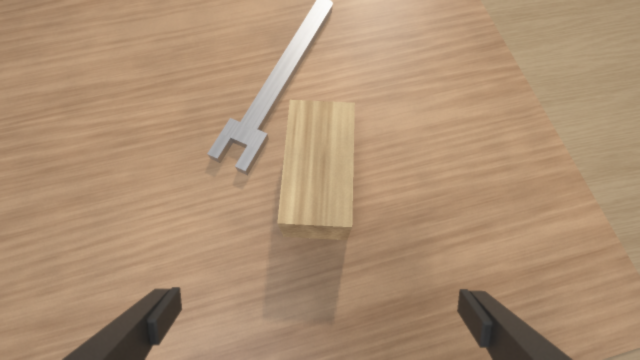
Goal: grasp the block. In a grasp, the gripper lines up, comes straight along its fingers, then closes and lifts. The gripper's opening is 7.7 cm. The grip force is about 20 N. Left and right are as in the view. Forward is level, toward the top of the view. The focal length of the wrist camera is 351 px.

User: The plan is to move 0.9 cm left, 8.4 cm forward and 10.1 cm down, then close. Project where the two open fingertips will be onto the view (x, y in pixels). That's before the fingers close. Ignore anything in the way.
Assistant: [244, 166] and [365, 167]

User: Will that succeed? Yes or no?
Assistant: Yes

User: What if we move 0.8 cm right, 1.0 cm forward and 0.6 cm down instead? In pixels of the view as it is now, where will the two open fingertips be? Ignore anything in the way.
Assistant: [218, 265] and [470, 266]

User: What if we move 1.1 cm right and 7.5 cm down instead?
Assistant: [261, 305] and [422, 306]

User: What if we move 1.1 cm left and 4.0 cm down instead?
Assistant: [190, 303] and [389, 304]
